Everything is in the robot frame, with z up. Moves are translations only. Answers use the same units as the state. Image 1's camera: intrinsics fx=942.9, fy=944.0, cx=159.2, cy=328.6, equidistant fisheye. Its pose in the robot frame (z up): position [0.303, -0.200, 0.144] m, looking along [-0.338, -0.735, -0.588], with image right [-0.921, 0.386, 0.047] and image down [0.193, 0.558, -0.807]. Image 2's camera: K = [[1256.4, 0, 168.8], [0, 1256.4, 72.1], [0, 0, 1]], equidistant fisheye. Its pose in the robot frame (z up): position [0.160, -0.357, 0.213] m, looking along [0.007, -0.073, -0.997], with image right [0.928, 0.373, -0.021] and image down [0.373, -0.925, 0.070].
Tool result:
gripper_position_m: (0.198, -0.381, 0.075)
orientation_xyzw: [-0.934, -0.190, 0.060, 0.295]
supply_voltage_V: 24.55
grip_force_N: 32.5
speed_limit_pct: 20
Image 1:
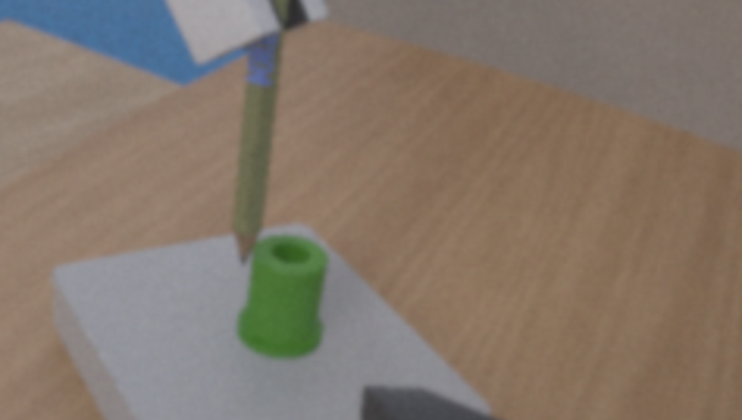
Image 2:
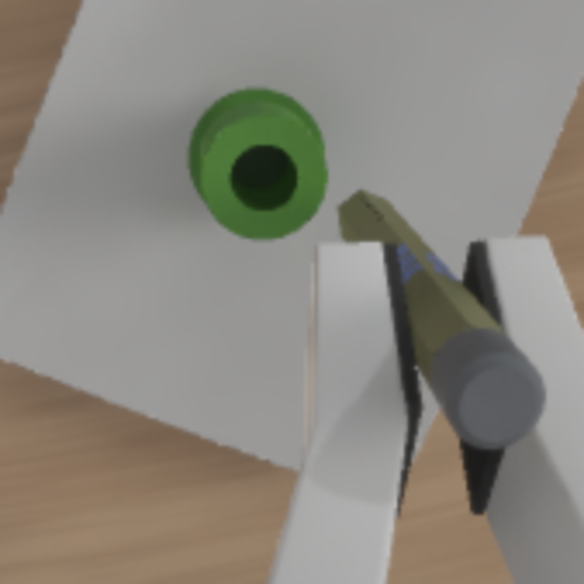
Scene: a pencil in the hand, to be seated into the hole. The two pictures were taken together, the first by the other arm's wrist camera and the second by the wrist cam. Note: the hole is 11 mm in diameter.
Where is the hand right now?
(0.198, -0.381, 0.075)

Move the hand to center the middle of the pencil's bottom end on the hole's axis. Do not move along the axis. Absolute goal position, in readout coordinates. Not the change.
(0.183, -0.382, 0.075)
